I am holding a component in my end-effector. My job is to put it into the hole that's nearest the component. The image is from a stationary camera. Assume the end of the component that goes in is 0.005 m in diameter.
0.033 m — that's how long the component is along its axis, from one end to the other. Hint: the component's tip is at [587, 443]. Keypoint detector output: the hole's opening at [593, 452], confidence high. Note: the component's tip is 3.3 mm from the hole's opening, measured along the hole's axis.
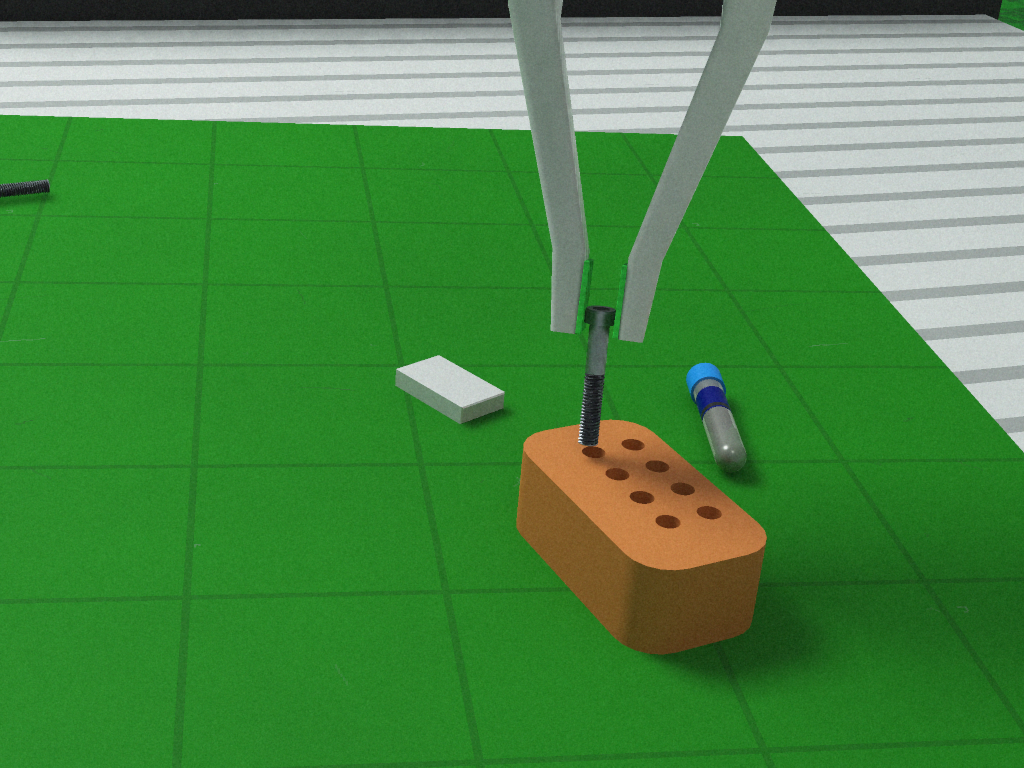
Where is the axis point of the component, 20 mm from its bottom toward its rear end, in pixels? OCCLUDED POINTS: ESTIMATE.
[595, 363]

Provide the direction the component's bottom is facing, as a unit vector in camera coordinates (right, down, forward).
[-0.08, 0.96, 0.26]

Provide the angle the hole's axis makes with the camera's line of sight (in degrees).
61°

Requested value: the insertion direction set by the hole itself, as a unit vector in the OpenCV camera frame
[-0.08, 0.89, 0.45]

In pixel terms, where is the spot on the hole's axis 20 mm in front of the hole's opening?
[602, 378]

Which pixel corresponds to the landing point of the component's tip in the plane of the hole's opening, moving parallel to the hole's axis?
[586, 455]

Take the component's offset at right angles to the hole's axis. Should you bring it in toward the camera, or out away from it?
Out away from it

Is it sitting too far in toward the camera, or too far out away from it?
Too far in toward the camera

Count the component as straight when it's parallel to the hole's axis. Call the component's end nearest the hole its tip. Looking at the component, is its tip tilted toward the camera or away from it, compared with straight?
toward
